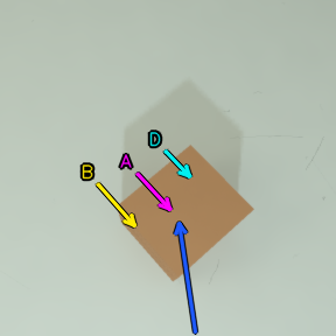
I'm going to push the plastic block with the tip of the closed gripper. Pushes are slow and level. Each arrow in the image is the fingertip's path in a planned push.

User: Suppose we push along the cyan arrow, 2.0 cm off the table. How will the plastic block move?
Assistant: It slides, and turns clockwise by about 20° (seen from above).
